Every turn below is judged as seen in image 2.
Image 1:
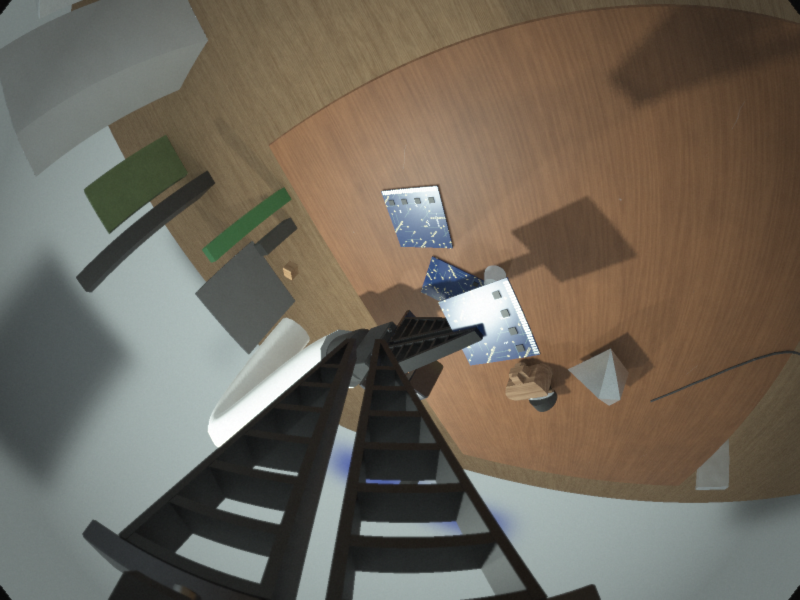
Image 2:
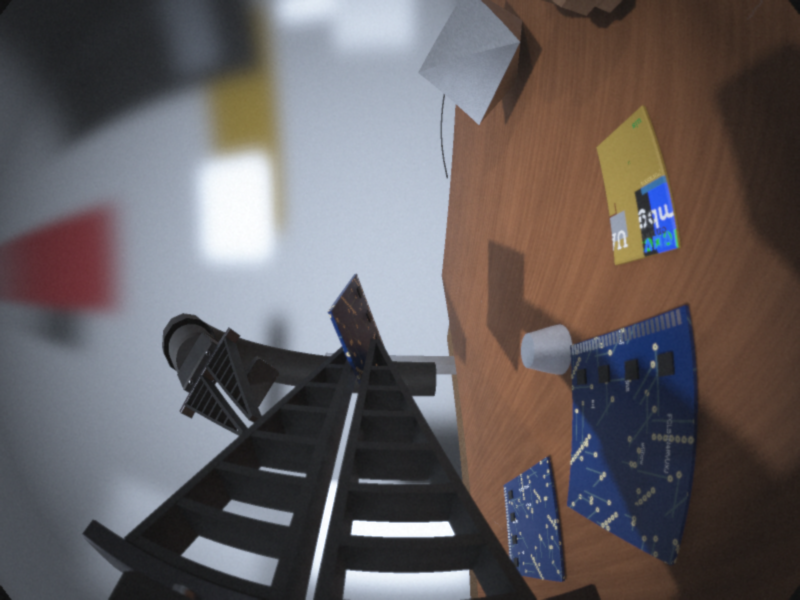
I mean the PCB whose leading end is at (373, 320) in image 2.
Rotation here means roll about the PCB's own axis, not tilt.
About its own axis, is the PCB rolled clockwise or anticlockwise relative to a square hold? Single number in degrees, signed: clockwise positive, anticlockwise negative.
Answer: -19

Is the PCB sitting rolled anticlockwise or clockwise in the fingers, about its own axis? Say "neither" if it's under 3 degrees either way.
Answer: Anticlockwise
